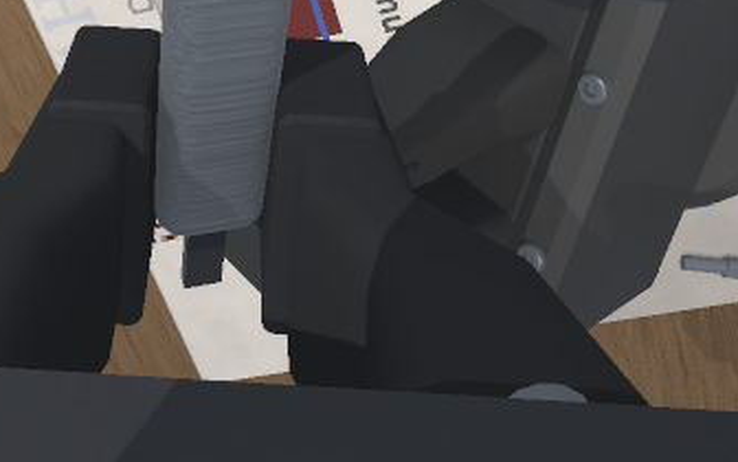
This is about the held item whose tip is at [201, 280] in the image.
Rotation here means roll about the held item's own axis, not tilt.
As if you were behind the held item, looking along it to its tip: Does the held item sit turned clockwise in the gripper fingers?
No

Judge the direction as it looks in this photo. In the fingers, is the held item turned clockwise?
No
